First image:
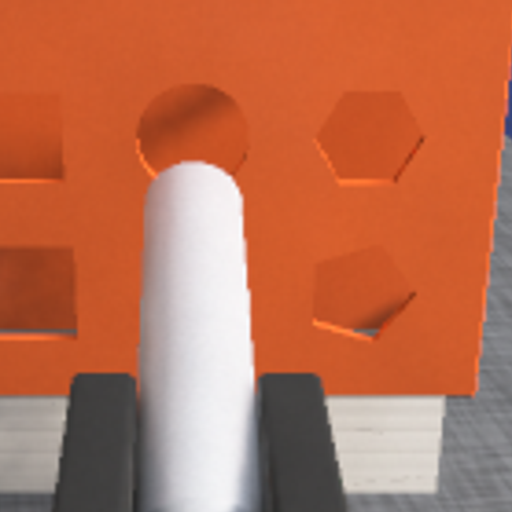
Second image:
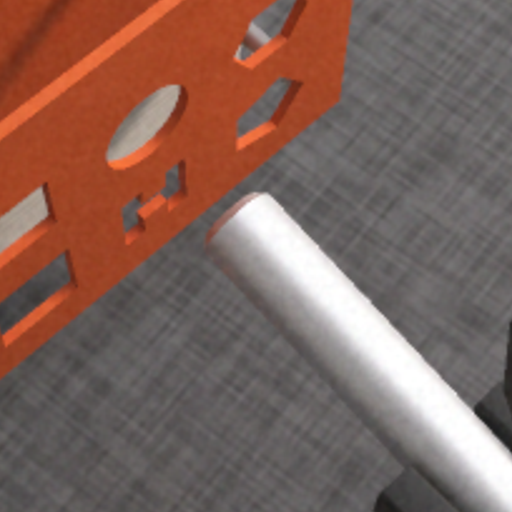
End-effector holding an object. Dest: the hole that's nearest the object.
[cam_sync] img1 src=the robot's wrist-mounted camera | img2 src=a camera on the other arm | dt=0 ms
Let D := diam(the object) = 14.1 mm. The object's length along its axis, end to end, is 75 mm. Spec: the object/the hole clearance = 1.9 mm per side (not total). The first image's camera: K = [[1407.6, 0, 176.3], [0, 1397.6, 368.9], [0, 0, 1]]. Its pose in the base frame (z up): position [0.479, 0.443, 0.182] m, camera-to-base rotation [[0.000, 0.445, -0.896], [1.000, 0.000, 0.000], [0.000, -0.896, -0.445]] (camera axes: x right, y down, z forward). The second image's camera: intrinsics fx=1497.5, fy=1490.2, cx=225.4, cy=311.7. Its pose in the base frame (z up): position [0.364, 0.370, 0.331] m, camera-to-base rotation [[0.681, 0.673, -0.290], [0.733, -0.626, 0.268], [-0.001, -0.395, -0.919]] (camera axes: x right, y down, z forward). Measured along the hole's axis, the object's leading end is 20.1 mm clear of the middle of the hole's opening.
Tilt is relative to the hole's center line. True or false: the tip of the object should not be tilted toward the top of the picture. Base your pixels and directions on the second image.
True
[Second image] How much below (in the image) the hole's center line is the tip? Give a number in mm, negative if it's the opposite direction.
1.2
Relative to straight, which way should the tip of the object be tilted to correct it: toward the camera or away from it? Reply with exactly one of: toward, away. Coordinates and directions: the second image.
away
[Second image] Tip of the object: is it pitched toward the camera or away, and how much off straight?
Toward, 9°
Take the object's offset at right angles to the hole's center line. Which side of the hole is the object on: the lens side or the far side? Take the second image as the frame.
the far side
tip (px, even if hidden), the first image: (192, 199)
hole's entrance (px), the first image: (193, 138)
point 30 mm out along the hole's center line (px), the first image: (195, 202)
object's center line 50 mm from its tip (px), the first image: (196, 409)
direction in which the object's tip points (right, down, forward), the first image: [0.00, -0.59, 0.80]
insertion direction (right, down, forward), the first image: [0.00, -0.44, 0.90]
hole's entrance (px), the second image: (147, 127)
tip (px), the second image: (229, 216)
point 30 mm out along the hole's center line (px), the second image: (273, 247)
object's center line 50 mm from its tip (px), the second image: (441, 443)
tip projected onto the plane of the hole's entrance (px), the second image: (147, 137)
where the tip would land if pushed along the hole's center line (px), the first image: (191, 157)
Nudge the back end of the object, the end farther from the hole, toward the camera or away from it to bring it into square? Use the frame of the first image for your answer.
Toward the camera
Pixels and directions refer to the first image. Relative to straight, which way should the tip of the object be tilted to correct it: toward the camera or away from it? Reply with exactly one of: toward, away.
away
